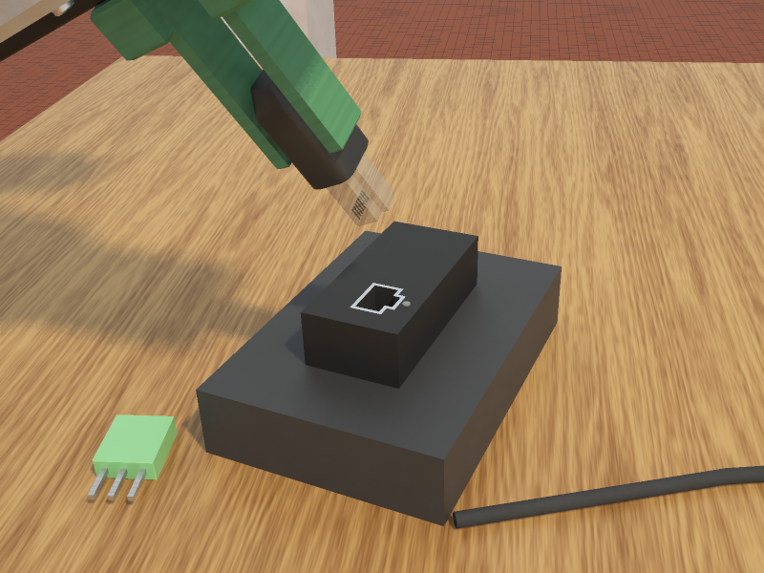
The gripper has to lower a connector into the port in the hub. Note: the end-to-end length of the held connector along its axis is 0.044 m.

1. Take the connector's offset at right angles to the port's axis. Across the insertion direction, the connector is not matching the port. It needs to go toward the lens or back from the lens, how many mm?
Toward the lens, 3 mm.

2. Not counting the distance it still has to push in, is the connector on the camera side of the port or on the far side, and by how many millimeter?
On the far side, 3 mm.

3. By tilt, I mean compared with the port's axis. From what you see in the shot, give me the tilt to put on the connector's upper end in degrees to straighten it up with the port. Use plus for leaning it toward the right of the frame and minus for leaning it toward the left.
32°

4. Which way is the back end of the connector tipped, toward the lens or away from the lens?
Toward the lens

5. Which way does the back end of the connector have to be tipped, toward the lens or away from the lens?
Away from the lens
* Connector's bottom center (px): [375, 208]
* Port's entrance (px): [377, 298]
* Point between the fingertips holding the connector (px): [321, 143]
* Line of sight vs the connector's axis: 62 deg
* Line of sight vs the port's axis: 59 deg
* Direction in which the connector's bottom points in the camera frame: [0.54, 0.65, 0.53]
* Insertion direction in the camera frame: [0.03, 0.87, 0.50]
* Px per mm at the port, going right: 3.8
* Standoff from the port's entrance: 25 mm
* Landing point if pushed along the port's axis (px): [378, 293]
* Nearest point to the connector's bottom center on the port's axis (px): [373, 212]
